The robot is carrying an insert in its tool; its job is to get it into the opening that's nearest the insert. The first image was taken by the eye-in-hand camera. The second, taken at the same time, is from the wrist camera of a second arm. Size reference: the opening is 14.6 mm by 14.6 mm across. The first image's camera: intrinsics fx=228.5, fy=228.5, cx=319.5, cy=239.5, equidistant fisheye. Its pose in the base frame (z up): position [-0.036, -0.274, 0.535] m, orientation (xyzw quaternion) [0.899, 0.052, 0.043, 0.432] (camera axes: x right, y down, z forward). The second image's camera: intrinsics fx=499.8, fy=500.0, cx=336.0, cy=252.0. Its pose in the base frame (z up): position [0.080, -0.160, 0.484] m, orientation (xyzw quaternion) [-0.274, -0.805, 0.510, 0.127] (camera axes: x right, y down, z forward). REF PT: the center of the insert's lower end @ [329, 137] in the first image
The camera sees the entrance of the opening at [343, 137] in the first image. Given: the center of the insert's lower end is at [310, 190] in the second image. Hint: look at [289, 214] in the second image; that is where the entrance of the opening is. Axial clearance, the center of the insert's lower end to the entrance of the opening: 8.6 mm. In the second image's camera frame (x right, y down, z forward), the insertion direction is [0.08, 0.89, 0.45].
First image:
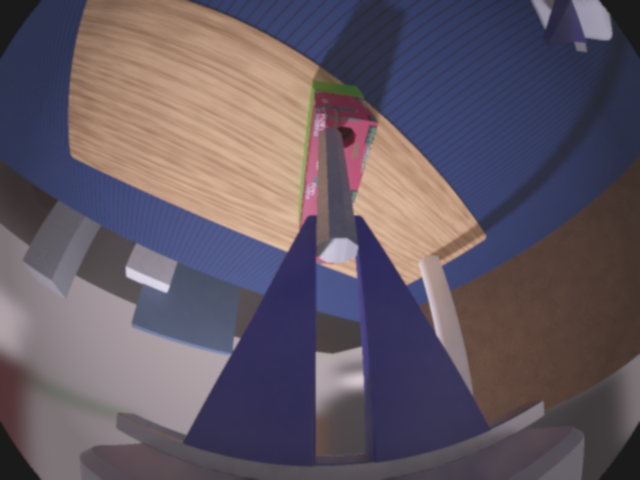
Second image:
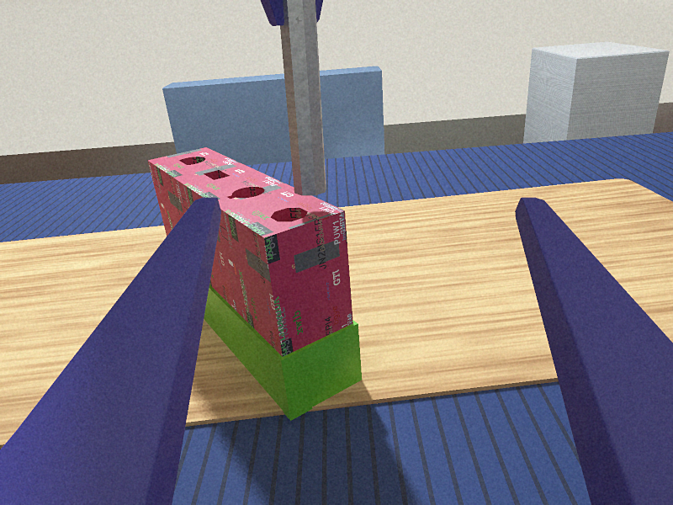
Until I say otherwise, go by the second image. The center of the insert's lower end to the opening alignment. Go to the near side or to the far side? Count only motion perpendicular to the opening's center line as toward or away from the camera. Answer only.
Near side

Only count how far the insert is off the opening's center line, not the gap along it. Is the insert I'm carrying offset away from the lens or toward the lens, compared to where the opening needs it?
It's offset away from the lens.

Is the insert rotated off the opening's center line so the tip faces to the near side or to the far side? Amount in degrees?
Near side, 1.1°

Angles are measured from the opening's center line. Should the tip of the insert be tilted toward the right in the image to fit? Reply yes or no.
yes

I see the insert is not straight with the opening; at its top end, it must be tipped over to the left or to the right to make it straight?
It must be tipped to the left.
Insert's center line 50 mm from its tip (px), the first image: [333, 192]
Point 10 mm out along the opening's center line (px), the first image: [345, 144]
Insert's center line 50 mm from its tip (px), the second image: [301, 61]
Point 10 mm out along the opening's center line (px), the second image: [286, 191]
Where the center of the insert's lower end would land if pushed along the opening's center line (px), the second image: [312, 210]
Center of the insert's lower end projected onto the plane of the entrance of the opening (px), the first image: [328, 131]

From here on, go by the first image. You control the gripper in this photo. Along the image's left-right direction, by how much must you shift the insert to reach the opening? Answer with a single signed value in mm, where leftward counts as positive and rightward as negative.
-8 mm

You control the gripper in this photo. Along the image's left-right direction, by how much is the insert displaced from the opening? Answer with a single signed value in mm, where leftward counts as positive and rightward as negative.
+8 mm
